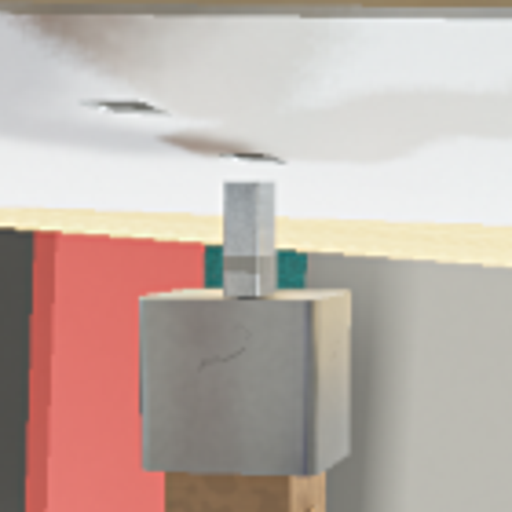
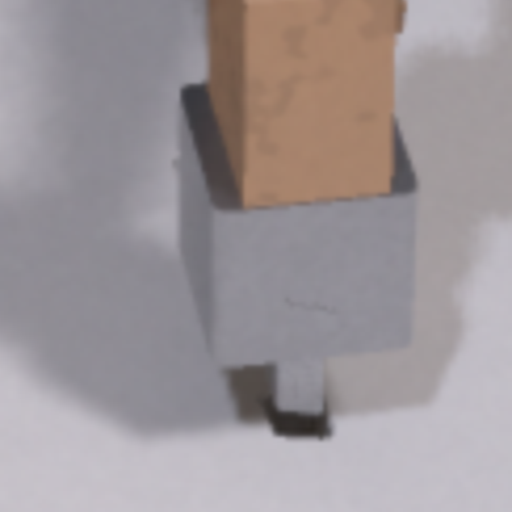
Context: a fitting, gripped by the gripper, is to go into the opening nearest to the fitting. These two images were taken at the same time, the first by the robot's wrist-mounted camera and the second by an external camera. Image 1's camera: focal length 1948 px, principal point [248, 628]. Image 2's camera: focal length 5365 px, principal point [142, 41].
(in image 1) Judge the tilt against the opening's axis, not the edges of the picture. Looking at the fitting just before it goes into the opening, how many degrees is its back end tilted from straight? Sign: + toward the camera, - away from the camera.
-4°
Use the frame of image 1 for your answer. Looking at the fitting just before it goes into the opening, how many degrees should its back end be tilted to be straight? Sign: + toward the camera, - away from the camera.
+4°
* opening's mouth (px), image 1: [251, 158]
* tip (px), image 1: [248, 181]
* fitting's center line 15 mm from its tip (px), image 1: [247, 379]
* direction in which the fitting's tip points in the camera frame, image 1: [0.00, -0.98, -0.21]
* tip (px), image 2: [292, 389]
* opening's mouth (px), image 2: [295, 411]
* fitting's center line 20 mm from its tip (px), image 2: [297, 155]
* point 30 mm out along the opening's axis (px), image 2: [281, 40]
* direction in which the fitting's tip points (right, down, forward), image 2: [0.00, 0.82, 0.58]
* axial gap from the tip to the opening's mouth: 1.7 mm
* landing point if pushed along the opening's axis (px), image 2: [293, 409]
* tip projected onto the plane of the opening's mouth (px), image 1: [249, 158]
